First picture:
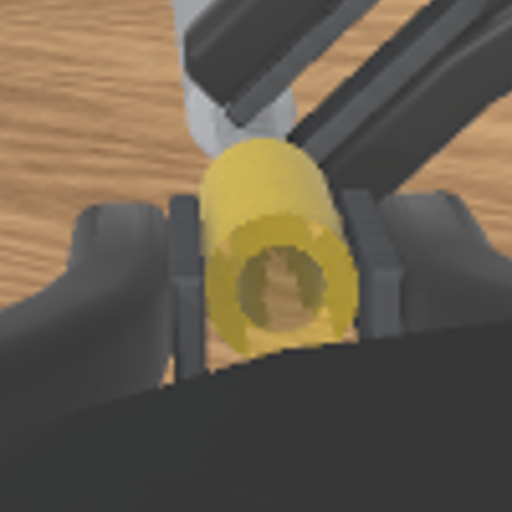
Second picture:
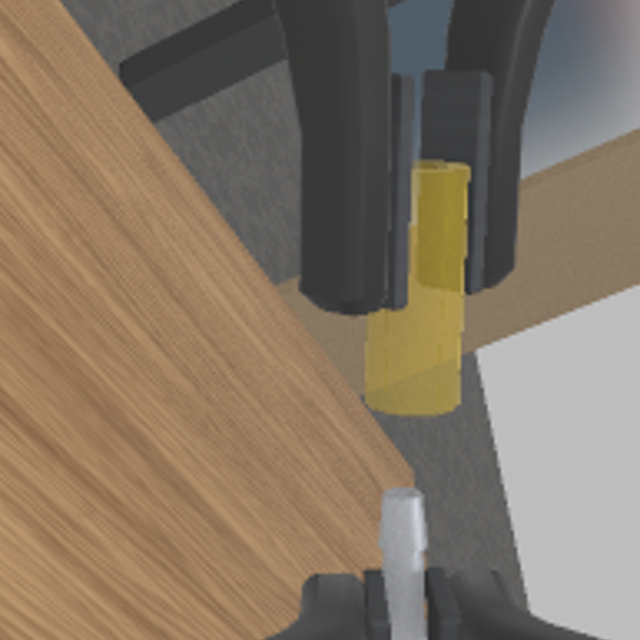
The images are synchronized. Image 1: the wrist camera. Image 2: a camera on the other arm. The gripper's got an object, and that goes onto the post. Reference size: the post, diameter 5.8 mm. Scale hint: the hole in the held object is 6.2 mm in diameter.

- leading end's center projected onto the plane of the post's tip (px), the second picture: [412, 495]

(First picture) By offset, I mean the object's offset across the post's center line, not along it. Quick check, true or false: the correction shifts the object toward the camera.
False

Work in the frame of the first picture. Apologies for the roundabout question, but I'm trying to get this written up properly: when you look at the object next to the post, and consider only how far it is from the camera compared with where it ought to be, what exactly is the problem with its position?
It's too close to the camera
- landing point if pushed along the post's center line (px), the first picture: [255, 168]
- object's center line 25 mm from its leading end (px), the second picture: [418, 180]
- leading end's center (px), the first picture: [263, 202]
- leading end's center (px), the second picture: [411, 403]
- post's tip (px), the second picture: [402, 493]
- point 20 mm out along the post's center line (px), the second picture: [400, 323]
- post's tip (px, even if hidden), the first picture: [258, 182]
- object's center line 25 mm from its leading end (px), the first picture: [280, 283]

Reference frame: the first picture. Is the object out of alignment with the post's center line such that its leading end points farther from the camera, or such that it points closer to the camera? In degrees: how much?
farther, 3°

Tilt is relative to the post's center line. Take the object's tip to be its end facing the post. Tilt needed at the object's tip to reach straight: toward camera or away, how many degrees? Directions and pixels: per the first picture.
Toward, 3°
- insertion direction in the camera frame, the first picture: [-0.03, -0.12, 0.99]

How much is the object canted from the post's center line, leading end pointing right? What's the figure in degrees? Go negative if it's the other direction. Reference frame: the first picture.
0
